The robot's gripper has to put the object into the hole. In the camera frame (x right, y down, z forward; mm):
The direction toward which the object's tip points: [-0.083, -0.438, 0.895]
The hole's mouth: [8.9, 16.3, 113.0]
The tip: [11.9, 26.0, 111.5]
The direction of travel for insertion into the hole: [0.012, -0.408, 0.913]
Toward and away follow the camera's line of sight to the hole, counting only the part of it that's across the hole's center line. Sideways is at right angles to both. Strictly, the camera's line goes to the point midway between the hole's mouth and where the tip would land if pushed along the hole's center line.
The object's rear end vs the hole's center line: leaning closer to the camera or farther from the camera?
Farther
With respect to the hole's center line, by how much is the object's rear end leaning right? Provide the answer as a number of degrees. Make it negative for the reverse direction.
5.1
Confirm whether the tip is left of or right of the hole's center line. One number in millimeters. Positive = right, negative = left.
1.8
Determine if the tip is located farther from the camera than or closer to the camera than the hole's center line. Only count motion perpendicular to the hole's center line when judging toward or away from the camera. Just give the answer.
Farther
